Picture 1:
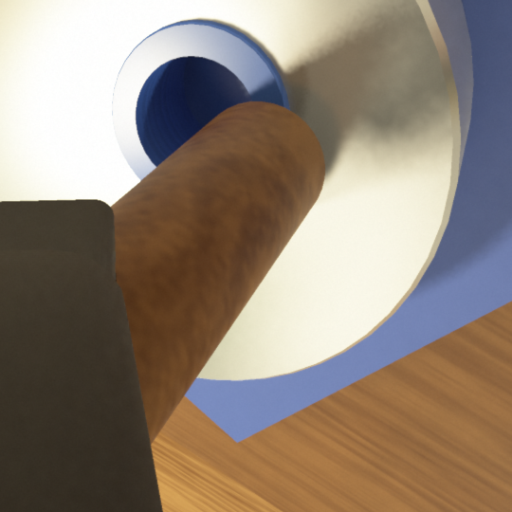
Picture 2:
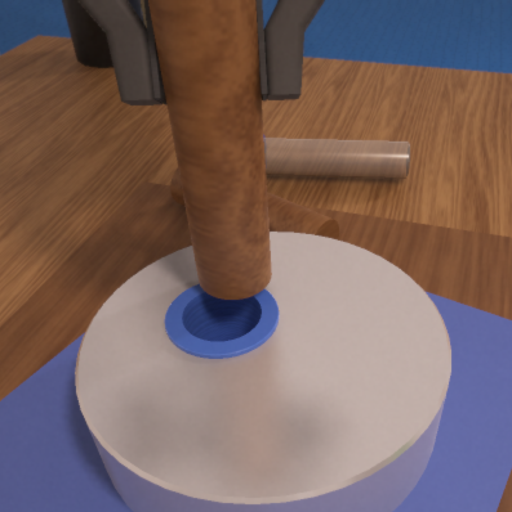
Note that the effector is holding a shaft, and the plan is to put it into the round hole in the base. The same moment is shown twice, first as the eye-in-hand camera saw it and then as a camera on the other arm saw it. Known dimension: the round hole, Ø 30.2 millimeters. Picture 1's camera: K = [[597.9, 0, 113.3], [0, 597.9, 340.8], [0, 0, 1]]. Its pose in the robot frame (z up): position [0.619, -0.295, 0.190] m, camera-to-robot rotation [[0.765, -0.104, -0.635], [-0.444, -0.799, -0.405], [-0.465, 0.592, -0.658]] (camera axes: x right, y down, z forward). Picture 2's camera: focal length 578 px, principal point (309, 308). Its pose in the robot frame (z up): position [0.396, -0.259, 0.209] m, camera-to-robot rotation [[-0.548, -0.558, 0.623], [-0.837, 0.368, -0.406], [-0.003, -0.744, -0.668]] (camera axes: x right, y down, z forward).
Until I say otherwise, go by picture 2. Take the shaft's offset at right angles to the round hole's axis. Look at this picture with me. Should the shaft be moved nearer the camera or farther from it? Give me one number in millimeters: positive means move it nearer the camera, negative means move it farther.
+16.9 mm
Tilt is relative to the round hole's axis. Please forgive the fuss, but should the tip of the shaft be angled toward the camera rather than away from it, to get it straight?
Yes
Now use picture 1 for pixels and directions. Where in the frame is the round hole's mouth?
(193, 125)
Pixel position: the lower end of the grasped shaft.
(257, 169)
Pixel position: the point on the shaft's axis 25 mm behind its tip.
(212, 219)
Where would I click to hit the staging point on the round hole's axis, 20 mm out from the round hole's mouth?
(157, 159)
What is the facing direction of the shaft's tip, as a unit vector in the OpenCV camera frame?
[0.51, -0.58, 0.64]
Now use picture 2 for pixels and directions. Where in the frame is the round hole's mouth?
(222, 313)
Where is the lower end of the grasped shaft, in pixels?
(235, 274)
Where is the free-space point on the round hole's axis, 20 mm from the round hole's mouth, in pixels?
(216, 272)
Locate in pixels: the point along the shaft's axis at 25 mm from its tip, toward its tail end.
(229, 223)
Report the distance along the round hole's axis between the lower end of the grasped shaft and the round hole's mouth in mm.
4.8 mm
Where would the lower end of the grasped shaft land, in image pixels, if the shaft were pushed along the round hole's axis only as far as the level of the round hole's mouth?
(236, 283)
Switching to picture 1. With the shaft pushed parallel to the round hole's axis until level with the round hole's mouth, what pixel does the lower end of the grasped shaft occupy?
(264, 160)
